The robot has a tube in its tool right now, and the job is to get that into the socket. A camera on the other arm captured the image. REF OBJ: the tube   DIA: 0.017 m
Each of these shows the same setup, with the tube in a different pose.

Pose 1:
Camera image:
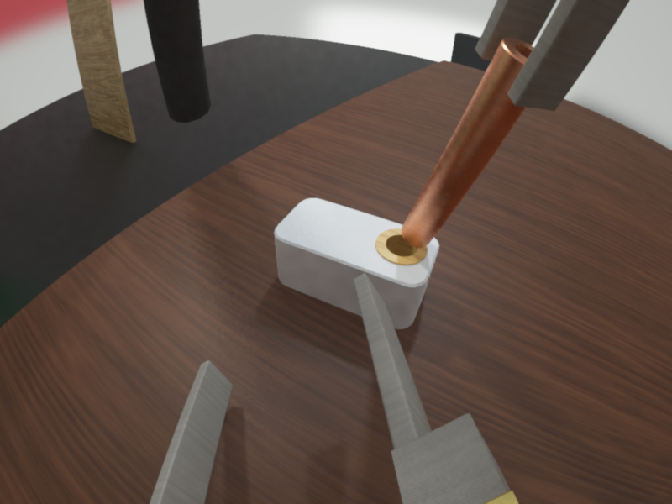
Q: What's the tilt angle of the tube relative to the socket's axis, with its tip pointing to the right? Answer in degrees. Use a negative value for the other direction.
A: -11
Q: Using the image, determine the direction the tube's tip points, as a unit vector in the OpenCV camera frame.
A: [-0.12, 0.43, 0.89]
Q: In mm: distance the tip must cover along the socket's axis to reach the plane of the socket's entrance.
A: 6.7 mm

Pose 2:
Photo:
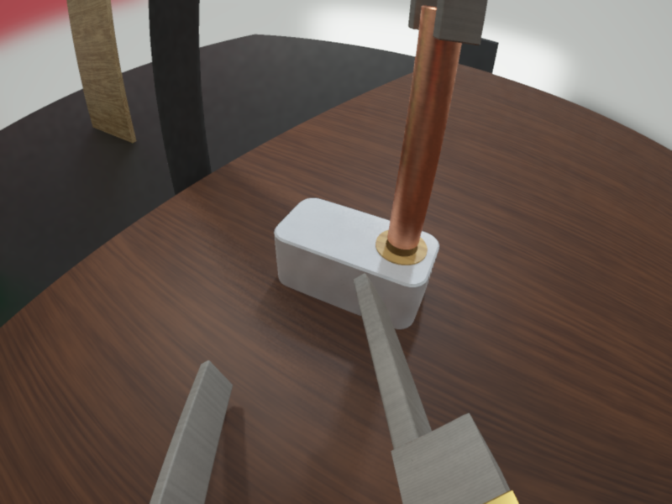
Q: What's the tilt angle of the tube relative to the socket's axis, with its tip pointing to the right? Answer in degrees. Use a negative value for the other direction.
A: 0
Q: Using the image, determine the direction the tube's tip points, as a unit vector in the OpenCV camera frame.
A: [-0.04, 0.73, 0.68]
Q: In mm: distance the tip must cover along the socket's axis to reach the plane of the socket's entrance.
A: 4.8 mm

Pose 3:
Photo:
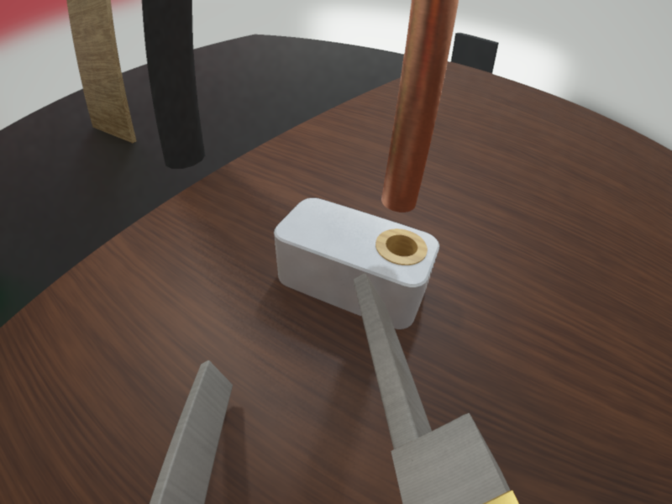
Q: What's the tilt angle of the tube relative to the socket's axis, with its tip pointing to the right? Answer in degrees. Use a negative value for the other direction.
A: -1
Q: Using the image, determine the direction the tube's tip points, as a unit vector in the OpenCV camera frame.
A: [-0.06, 0.70, 0.71]
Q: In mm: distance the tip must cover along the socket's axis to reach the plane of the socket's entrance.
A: 27.4 mm
